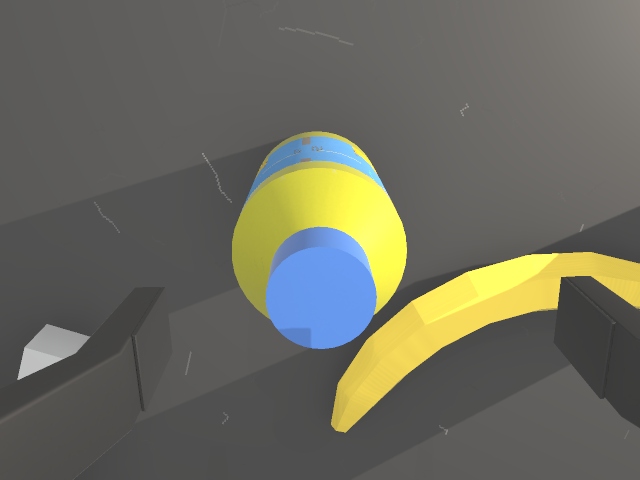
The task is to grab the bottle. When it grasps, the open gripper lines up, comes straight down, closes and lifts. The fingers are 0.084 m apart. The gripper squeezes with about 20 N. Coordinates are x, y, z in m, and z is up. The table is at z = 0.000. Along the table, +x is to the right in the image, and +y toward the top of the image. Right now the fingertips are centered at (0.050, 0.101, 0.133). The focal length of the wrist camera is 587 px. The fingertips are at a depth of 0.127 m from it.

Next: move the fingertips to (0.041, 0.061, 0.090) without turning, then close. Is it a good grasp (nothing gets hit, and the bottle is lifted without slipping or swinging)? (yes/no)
no
